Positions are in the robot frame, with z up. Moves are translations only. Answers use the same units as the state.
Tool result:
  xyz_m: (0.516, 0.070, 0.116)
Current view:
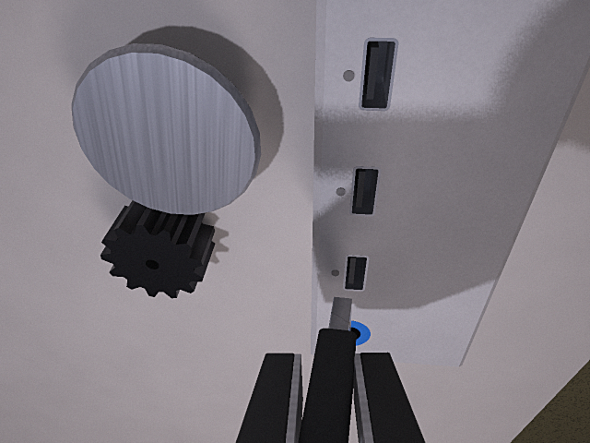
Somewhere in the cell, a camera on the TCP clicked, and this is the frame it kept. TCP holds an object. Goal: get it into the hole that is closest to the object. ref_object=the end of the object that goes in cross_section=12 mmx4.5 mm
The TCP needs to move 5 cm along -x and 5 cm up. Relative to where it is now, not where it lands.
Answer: (-0.050, 0.000, 0.050)
